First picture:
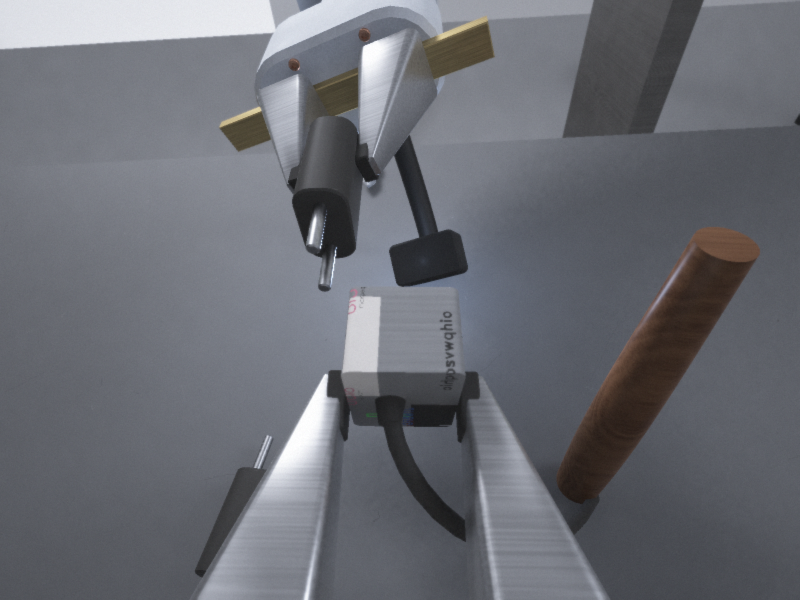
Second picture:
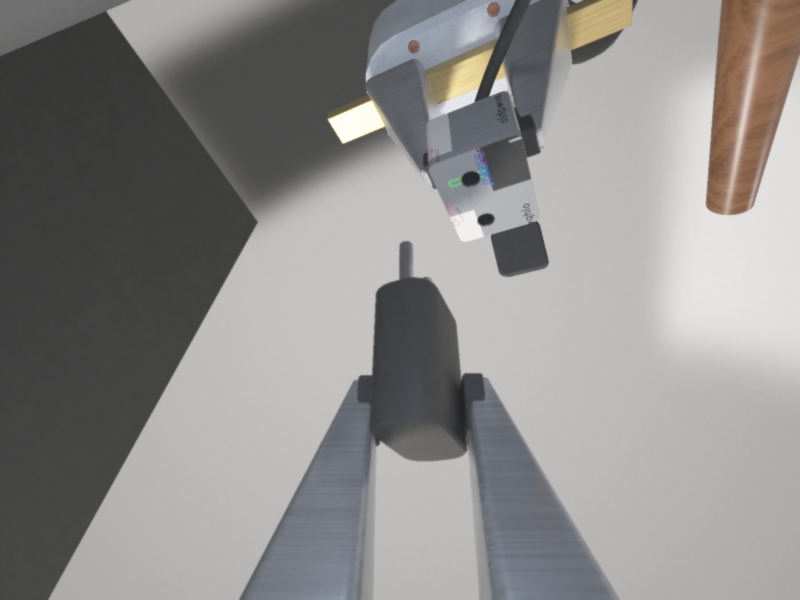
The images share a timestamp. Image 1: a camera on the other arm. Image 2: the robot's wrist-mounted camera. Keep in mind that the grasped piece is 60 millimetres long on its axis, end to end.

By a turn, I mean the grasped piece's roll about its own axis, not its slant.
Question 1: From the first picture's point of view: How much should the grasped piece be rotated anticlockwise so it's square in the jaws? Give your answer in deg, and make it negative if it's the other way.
19

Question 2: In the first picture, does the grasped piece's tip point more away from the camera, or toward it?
Toward
